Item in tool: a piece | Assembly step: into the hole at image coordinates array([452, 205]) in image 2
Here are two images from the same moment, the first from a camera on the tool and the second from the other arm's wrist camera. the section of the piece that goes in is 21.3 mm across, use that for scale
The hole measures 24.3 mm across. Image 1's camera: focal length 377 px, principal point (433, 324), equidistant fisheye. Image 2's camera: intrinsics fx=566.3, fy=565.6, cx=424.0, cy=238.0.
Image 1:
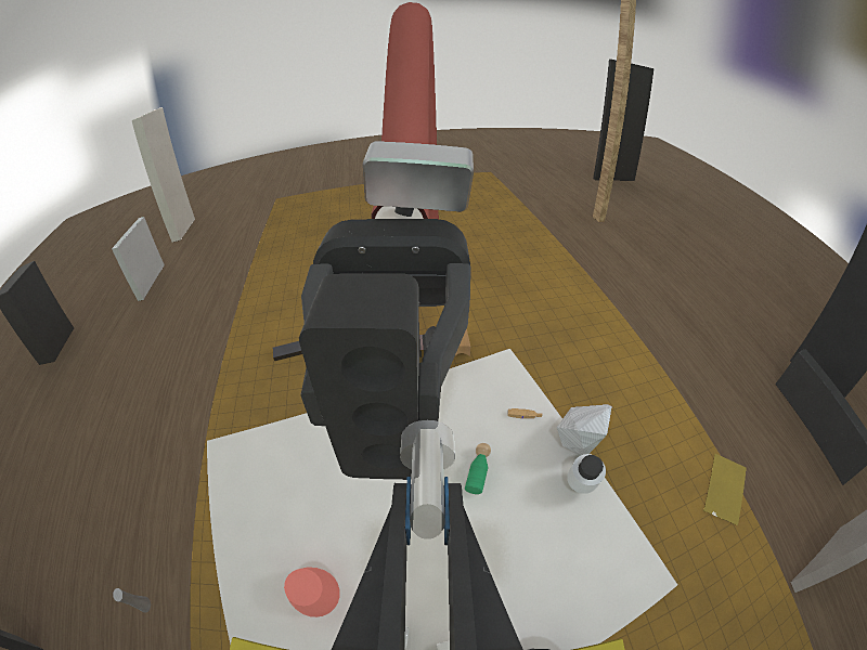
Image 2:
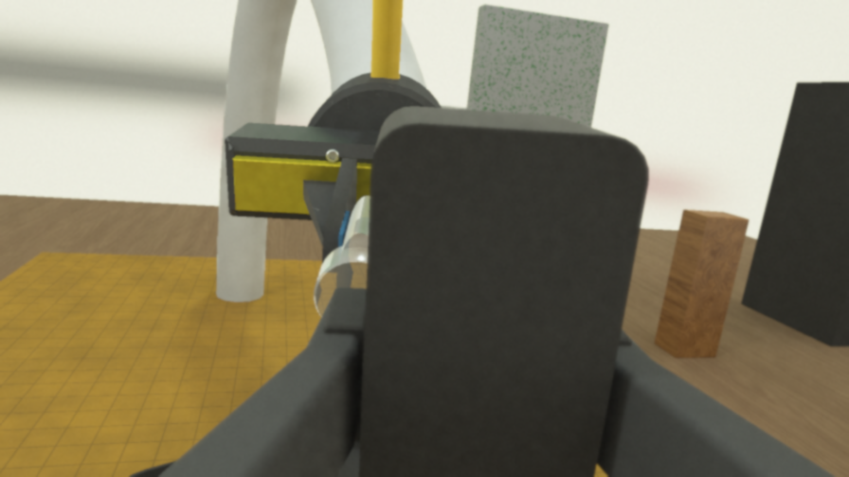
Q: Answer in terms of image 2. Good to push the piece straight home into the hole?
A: Not yet. Swing the piece's back end 5° away from the camera, pivoting on its tip. Move the piece 22.3 mm right and 26.1 mm toward the camera. Then slide it straight in.
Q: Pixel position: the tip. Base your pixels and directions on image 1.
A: (427, 436)
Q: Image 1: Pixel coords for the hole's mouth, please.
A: (372, 370)
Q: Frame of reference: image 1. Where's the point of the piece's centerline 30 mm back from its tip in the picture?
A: (427, 500)
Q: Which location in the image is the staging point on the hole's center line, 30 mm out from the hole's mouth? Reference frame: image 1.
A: (363, 437)
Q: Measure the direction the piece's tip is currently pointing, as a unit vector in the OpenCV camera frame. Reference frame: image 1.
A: [-0.01, -0.57, 0.82]
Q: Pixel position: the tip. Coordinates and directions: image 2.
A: (356, 299)
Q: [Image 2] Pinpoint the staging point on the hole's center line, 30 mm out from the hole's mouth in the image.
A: (442, 179)
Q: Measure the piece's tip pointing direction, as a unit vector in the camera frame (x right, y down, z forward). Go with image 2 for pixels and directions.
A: [0.03, 0.37, -0.93]
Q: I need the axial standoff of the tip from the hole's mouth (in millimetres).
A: 10.4 mm
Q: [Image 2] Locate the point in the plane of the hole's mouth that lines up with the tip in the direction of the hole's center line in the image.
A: (353, 317)
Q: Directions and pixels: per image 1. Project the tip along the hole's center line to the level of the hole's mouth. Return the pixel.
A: (427, 415)
